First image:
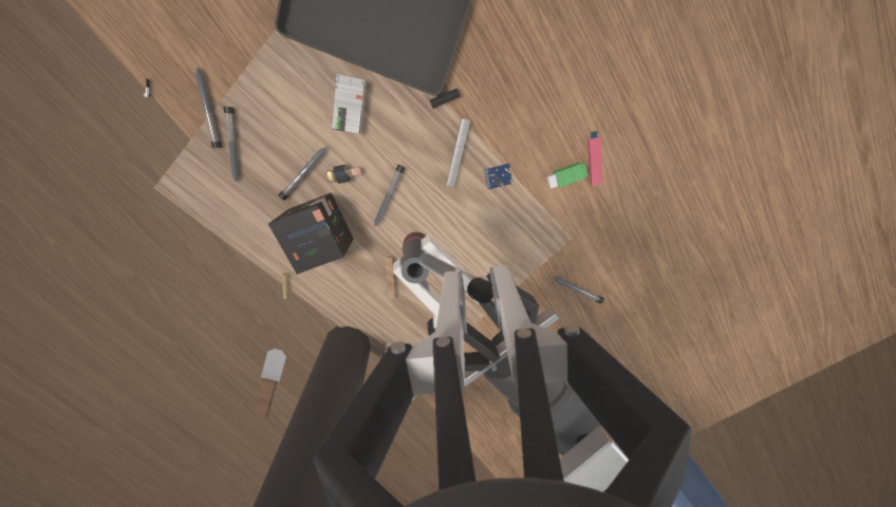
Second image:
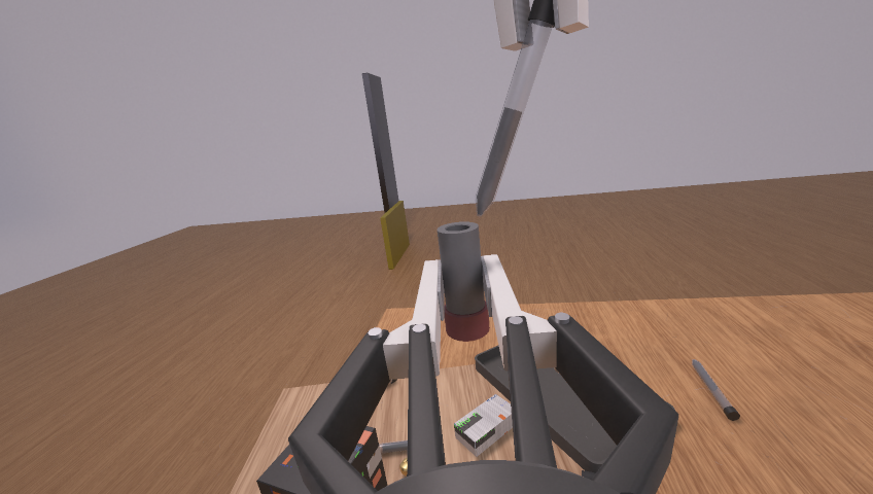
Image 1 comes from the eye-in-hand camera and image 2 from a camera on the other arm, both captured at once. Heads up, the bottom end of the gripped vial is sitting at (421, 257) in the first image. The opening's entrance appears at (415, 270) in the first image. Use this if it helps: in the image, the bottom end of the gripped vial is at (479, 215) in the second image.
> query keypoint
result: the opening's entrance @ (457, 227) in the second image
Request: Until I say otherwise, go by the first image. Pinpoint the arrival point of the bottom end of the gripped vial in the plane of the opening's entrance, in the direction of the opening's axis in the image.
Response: (421, 255)
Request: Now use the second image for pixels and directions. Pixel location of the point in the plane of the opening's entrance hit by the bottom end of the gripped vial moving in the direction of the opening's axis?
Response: (479, 222)
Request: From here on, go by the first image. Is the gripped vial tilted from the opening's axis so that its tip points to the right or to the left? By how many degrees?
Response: 19° left
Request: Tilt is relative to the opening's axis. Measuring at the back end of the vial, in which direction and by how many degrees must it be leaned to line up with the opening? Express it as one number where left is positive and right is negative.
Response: +19°
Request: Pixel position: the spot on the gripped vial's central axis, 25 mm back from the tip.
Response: (434, 264)
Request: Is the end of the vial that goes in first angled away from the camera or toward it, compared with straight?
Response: away
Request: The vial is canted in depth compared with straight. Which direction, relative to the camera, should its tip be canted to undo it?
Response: Toward the camera
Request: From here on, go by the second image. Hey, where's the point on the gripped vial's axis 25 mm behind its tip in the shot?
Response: (495, 164)
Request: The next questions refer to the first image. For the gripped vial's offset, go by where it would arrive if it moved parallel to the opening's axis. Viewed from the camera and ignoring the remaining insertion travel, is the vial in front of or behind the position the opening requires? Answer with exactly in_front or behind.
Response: in_front
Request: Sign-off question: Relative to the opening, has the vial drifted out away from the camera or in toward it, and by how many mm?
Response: In toward the camera, 11 mm
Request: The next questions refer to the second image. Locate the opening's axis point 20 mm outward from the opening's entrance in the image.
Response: (453, 184)
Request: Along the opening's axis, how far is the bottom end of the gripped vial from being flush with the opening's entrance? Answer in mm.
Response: 3 mm
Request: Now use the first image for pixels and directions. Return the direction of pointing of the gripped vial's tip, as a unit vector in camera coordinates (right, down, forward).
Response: [-0.39, -0.17, 0.90]
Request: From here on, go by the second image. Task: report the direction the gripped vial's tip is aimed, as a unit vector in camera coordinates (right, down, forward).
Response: [-0.25, 0.88, 0.40]
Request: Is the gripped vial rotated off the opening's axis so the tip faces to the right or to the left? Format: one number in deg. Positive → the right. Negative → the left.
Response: -21
